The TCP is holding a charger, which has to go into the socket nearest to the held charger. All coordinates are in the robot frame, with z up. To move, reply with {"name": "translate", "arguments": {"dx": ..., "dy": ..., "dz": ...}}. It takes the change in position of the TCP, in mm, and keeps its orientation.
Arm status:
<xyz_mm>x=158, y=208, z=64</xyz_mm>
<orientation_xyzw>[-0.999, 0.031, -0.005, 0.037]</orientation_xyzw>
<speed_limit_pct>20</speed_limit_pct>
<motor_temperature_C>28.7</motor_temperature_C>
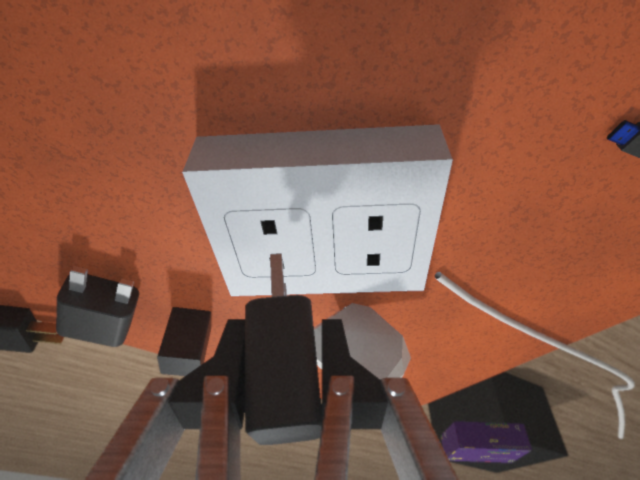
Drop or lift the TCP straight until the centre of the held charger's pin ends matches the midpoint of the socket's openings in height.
{"name": "translate", "arguments": {"dx": 0, "dy": 0, "dz": -19}}
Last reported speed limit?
20%
